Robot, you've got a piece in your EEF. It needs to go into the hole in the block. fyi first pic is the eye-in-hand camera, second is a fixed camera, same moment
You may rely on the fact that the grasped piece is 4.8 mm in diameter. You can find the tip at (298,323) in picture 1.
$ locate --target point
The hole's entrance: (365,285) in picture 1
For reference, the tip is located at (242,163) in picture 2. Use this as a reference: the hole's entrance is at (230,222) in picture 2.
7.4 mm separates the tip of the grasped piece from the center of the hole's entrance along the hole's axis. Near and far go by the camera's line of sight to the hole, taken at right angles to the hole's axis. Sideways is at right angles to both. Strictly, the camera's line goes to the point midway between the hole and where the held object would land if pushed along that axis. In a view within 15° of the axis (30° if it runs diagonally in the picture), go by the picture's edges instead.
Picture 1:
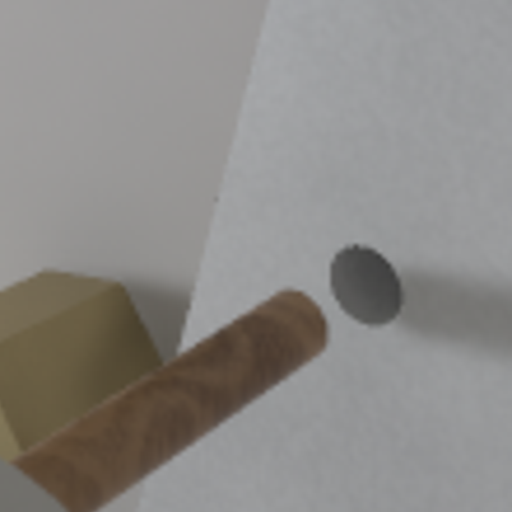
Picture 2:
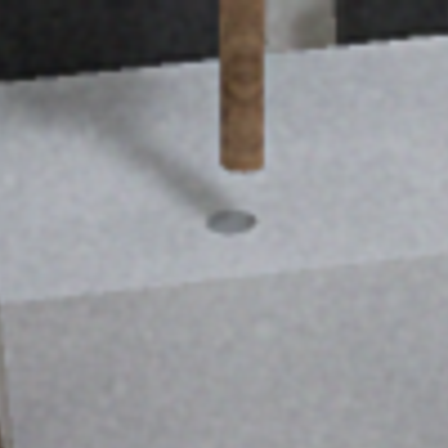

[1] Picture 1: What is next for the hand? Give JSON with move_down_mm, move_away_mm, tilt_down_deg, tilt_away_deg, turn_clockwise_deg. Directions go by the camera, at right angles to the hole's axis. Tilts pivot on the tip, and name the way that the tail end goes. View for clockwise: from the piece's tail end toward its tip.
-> {"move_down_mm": 0.2, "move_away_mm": -1.9, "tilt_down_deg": -1, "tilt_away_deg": -3, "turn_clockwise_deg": 0}
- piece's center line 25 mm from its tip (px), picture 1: (91,461)
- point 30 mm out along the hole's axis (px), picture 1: (142,420)
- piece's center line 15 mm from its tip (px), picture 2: (242,34)
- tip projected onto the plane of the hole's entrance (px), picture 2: (245,225)
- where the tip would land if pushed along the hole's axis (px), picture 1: (346,294)
